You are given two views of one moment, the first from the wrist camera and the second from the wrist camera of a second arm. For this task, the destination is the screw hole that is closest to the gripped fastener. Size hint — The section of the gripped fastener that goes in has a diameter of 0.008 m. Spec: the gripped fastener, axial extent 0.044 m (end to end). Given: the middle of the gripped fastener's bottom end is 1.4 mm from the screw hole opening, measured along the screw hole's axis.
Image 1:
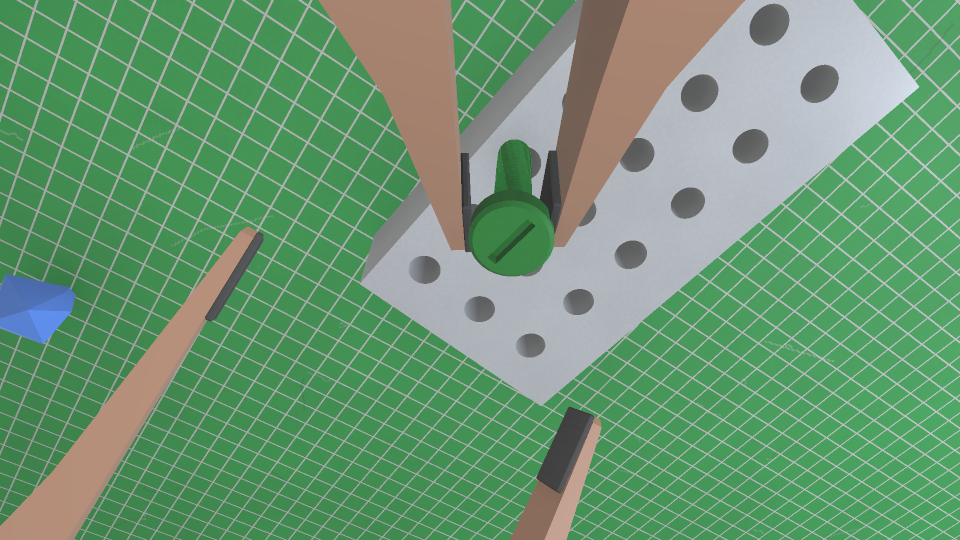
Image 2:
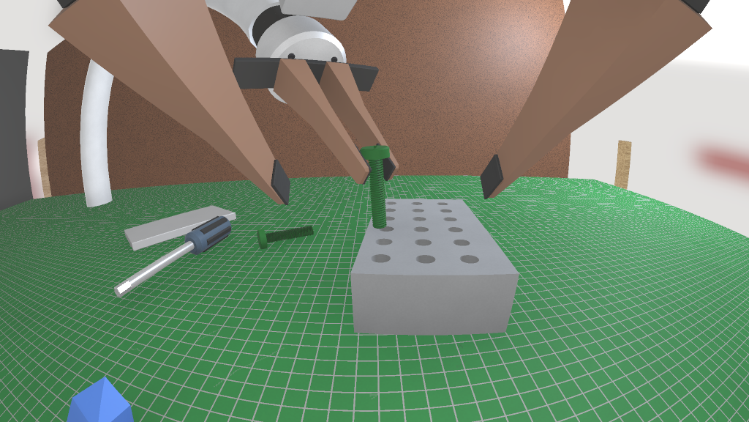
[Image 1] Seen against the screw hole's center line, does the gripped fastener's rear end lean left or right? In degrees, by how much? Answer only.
Left, 5°
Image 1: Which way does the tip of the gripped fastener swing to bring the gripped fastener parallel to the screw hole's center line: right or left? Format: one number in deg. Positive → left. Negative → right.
5
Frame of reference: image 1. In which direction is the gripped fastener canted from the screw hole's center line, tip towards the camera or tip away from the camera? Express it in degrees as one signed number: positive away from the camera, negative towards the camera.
0
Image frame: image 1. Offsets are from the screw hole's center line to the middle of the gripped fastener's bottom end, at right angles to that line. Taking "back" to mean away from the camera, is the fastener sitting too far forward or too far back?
too far forward
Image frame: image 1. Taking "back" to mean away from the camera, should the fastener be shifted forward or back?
back
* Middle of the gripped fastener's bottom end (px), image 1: (514, 154)
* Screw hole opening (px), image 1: (523, 163)
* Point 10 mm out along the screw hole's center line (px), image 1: (527, 178)
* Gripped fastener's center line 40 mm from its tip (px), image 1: (511, 232)
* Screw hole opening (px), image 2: (386, 228)
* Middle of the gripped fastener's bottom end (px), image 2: (379, 225)
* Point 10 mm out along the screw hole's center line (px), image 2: (386, 211)
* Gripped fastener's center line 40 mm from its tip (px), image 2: (375, 154)
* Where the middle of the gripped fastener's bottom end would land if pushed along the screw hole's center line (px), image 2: (379, 228)
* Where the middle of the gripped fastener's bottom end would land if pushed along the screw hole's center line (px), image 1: (514, 152)
